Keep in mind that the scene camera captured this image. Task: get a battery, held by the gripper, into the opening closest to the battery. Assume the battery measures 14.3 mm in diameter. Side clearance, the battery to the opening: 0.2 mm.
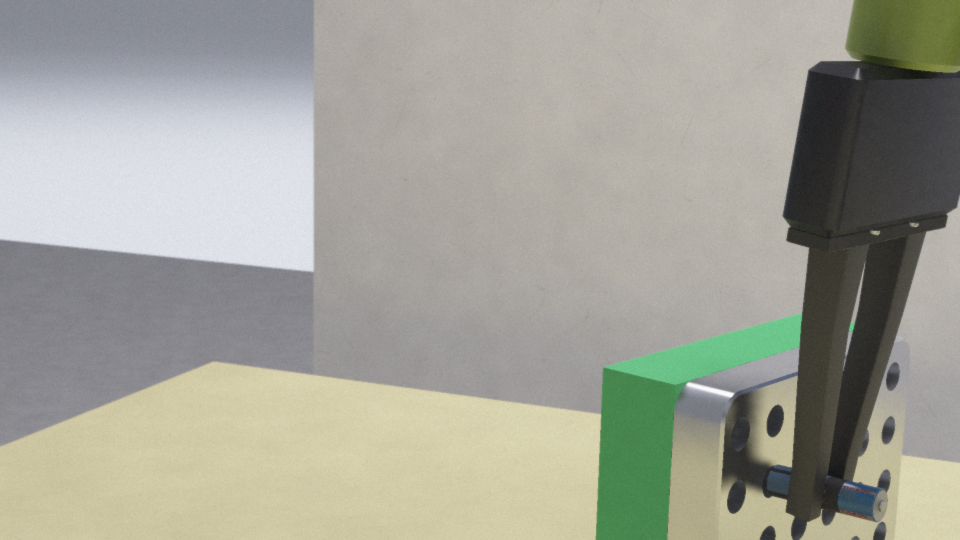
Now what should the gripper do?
Tilt the battery's tail end 2 deg toward the bottom of the picture, pivoting on its leading end. Shift the battery 1 mm toward the bottom of the picture. Then slide it straight in.
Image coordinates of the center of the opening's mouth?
(771, 481)
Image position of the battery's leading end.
(774, 480)
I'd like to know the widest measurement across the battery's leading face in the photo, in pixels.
32
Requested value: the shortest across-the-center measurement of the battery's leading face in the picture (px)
16
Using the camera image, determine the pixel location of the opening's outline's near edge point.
(763, 479)
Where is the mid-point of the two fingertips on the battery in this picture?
(816, 507)
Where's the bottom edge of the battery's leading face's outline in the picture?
(771, 496)
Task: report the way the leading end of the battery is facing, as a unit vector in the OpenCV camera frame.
[-0.73, -0.10, 0.68]
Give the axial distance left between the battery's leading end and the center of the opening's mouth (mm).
2
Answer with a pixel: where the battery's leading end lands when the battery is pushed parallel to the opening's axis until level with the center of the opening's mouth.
(771, 479)
